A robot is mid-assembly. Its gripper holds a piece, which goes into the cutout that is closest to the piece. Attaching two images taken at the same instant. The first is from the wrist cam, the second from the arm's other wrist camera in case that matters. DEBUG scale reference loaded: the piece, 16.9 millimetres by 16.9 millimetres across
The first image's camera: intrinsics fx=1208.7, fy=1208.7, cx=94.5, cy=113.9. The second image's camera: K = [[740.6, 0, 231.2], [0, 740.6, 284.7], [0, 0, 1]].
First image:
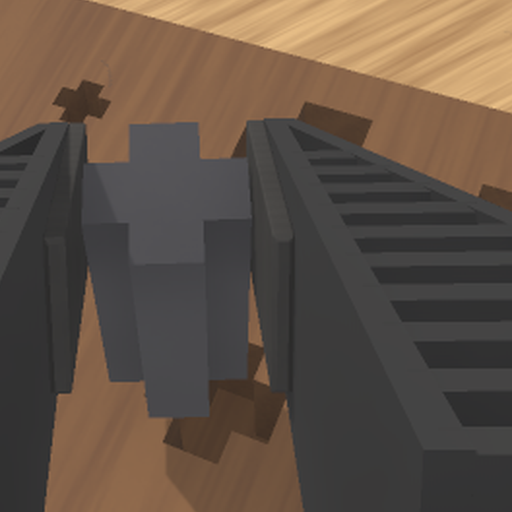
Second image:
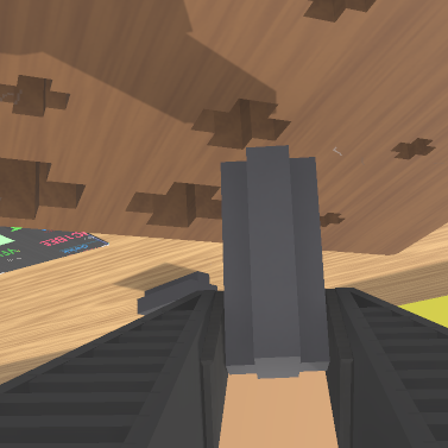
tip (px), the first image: [177, 353]
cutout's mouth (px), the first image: [215, 394]
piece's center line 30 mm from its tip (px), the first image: [167, 227]
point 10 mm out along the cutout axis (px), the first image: [211, 359]
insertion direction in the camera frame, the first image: [0.12, 0.61, 0.78]
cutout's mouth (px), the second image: [241, 125]
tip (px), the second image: [268, 168]
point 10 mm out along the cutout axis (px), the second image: [244, 174]
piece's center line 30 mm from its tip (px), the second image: [275, 327]
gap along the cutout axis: 8.3 mm
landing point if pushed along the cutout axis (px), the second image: [264, 128]
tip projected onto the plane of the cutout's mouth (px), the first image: [181, 382]

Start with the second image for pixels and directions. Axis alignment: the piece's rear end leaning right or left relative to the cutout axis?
left

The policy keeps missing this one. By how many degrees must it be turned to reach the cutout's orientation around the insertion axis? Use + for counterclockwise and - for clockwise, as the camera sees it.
-24.5°

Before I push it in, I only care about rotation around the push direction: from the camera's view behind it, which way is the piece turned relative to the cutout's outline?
Counterclockwise

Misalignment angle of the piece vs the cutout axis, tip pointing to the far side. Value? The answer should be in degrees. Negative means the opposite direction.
0.8

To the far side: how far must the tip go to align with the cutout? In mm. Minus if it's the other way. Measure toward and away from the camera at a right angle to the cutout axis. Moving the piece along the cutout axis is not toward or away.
-1.9

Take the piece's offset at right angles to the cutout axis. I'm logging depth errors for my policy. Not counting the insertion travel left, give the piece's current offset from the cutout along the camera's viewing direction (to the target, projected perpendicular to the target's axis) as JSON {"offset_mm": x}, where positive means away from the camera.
{"offset_mm": 1.9}

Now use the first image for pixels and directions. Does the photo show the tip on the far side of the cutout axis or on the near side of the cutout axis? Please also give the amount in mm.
far side, 2.2 mm

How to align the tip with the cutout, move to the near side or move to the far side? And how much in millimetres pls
near side, 2.2 mm
